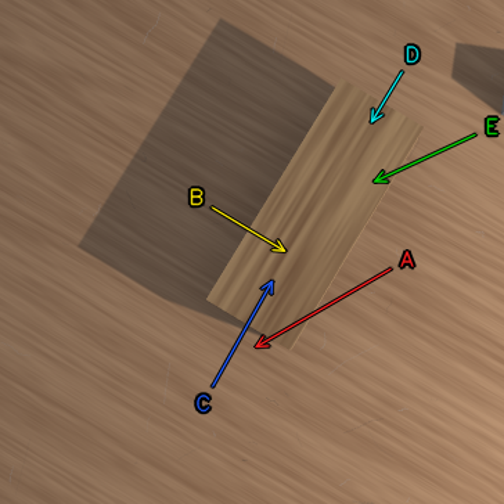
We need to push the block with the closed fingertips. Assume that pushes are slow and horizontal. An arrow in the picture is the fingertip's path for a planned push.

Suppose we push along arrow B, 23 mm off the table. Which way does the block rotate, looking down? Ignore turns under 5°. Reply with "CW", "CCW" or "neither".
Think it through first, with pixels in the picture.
The push goes from (212, 207) to (284, 251).
In the picture, it goes mostly right.
The center of mass is at (316, 216).
The push's line passes below the center of mass.
Pushing right, below the center of mass, turns it counterclockwise.
Answer: CCW
